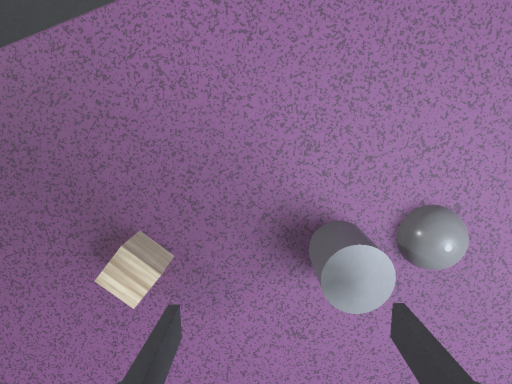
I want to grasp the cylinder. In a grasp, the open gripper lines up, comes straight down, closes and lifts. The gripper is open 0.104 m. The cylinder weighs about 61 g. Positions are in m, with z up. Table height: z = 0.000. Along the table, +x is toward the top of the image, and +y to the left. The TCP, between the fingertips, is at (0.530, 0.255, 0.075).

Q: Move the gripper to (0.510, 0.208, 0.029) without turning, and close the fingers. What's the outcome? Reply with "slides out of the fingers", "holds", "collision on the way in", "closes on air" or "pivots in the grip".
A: slides out of the fingers
